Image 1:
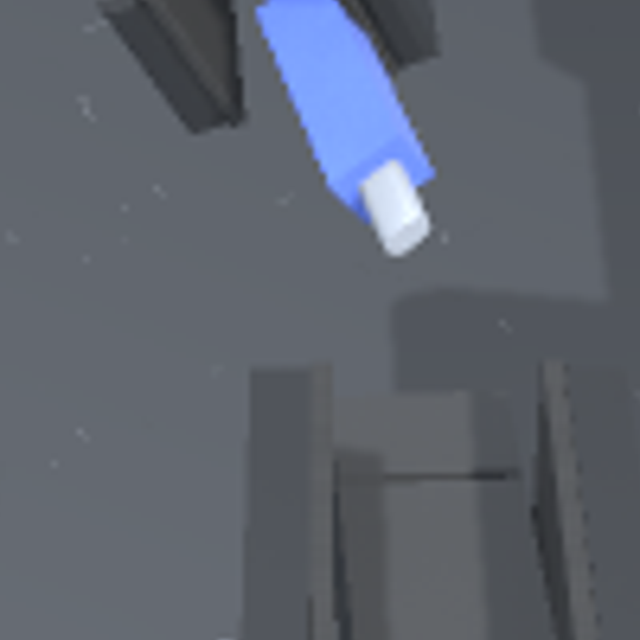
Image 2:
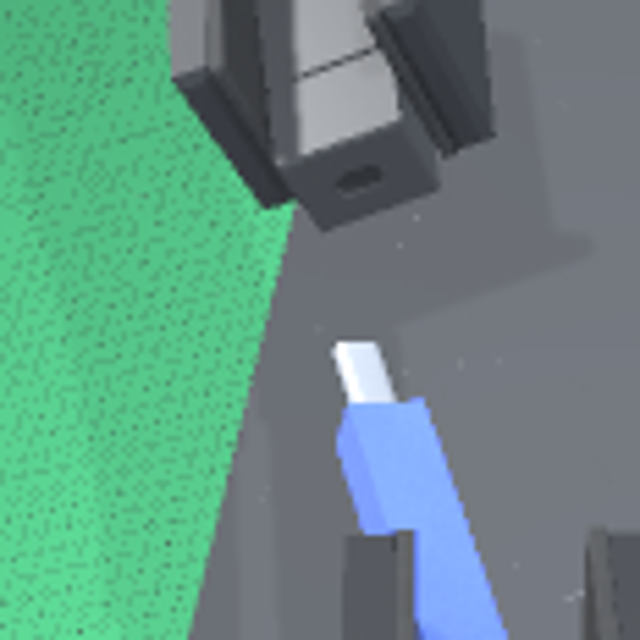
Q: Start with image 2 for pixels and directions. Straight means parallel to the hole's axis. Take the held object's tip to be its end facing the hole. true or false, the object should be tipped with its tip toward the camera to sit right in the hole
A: true

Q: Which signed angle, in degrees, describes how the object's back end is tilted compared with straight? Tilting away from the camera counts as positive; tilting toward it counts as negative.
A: -2.4°

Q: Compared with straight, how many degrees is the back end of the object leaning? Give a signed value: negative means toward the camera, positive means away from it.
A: -2.4°

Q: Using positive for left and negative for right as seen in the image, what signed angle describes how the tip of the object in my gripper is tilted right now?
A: 8.4°

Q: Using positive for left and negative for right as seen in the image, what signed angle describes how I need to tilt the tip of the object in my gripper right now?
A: -8.4°

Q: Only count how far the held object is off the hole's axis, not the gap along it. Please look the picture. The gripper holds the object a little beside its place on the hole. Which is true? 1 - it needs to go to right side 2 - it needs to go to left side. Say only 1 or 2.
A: 1

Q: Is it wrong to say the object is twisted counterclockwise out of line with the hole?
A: Yes

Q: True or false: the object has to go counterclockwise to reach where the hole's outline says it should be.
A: True.

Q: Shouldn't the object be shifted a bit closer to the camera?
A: No

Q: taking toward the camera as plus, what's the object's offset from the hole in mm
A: +3.2 mm

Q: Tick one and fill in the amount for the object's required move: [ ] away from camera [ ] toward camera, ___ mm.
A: Away from camera, 3.2 mm
